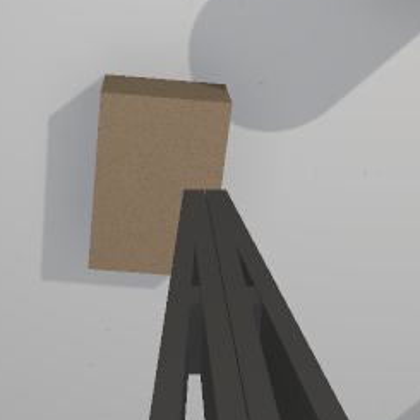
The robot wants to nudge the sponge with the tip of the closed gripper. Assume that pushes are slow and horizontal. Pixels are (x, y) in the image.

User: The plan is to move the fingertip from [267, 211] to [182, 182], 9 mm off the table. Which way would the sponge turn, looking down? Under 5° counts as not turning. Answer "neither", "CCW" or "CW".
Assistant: neither
